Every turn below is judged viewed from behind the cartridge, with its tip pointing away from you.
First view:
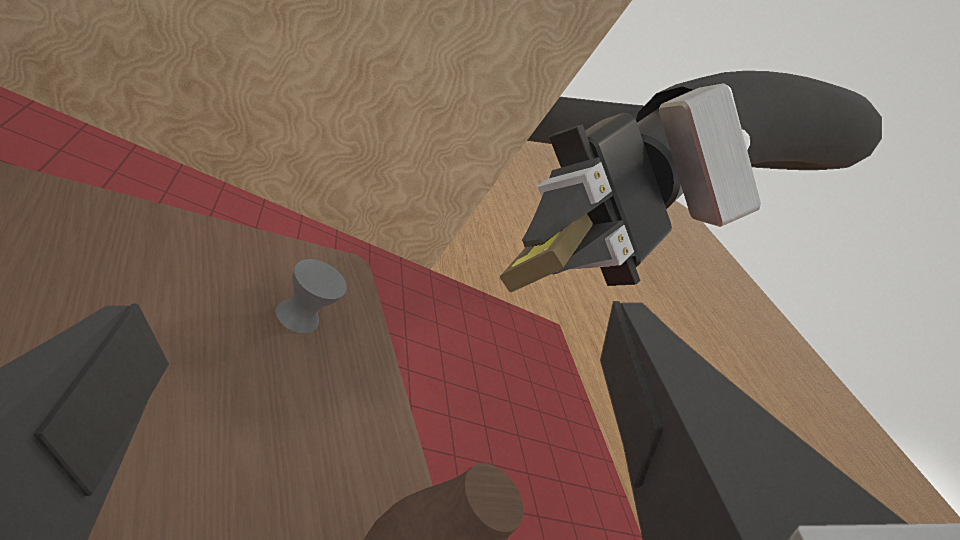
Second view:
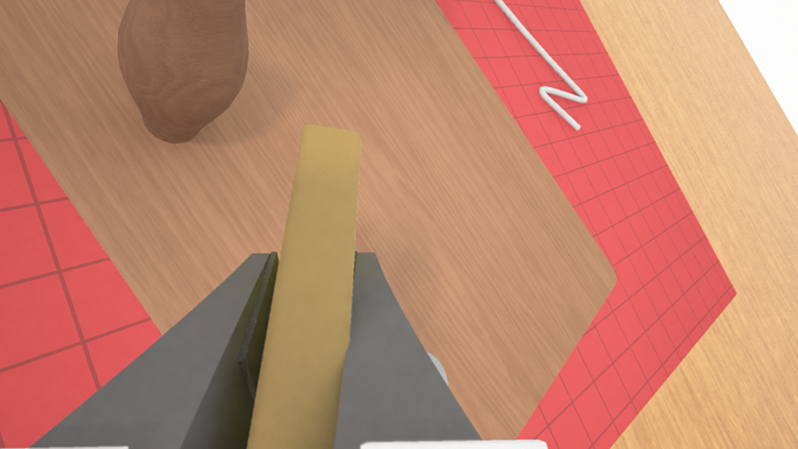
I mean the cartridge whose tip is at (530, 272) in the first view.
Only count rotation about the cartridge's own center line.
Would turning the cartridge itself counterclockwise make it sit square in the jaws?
Yes
